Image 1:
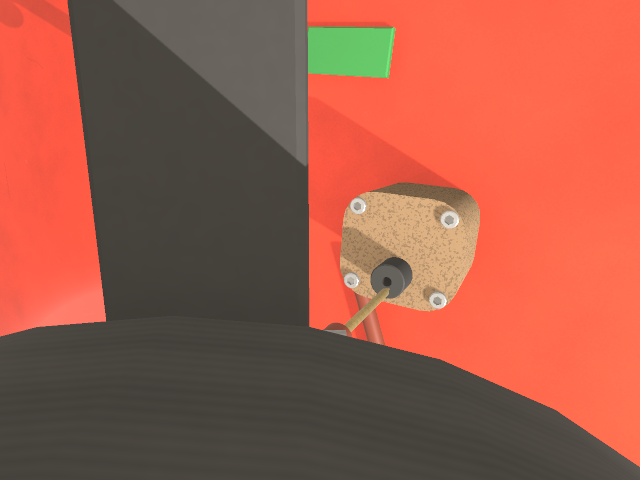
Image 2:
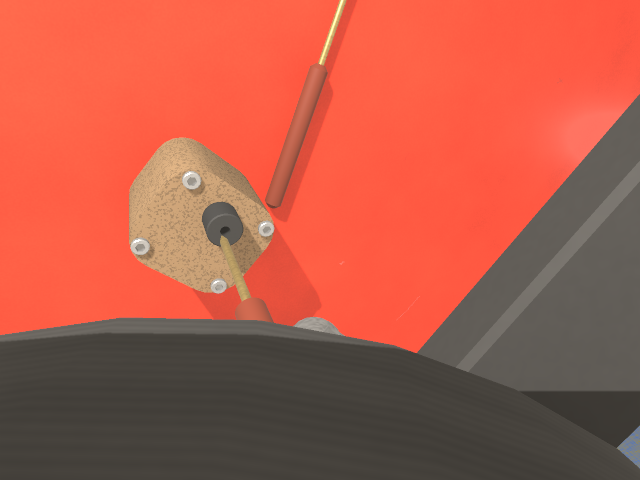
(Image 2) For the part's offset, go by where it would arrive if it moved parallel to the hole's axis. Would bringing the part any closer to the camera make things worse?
Yes
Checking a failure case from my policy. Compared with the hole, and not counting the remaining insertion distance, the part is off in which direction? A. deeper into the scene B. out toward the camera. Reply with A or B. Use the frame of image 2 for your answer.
B
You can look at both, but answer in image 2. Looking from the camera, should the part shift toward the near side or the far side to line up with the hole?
Far side
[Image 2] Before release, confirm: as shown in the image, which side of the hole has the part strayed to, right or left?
Left
